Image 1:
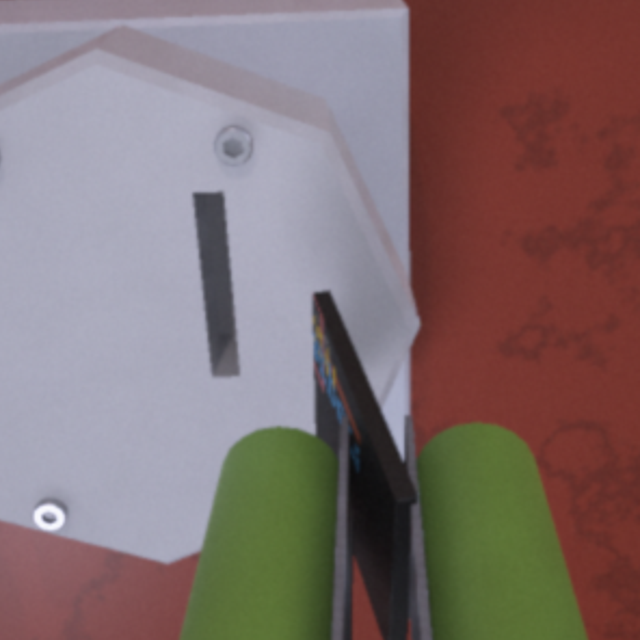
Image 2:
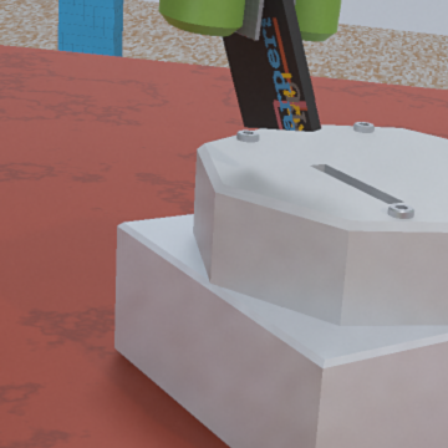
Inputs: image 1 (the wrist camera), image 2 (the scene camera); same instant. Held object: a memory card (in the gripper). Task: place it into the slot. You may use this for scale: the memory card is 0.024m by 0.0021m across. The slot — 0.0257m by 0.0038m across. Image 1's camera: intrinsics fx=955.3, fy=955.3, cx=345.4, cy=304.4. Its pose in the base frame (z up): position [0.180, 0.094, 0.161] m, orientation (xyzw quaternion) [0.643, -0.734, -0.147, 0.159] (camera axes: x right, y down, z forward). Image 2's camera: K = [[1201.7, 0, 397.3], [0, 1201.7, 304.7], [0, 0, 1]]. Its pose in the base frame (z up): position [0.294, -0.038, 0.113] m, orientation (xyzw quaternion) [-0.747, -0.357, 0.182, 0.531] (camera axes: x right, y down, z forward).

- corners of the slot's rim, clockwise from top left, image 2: (309, 165), (325, 163), (404, 202), (388, 204)
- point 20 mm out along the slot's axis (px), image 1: (203, 363)

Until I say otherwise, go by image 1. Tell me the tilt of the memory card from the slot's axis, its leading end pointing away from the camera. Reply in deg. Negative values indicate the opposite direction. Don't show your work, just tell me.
-11

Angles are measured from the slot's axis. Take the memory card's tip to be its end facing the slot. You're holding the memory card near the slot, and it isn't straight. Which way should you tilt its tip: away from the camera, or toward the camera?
away
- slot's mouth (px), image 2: (355, 183)

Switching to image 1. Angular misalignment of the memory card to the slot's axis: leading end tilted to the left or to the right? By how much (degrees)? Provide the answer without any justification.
left, 14°

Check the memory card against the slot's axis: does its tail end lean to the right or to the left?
right
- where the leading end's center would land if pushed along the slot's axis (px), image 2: (277, 178)
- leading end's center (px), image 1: (321, 369)
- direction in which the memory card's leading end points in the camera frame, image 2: [0.20, 0.92, 0.33]

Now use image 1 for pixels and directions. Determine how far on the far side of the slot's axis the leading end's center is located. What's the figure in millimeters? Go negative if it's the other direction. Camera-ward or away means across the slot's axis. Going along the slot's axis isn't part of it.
+5.6
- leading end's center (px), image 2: (281, 128)
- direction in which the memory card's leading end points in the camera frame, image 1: [-0.26, -0.59, 0.77]
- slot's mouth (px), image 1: (217, 288)
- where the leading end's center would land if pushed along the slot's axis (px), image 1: (320, 334)
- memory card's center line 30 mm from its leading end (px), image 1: (396, 566)
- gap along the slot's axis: 9.5 mm
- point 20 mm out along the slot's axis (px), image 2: (365, 78)
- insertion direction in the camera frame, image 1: [-0.04, -0.42, 0.91]

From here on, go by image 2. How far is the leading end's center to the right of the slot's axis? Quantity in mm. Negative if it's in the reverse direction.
-14.6

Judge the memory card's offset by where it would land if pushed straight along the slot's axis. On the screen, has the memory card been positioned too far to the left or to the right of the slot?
It has been positioned too far to the left.

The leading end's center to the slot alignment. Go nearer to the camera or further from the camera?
further

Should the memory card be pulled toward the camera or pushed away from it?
pushed
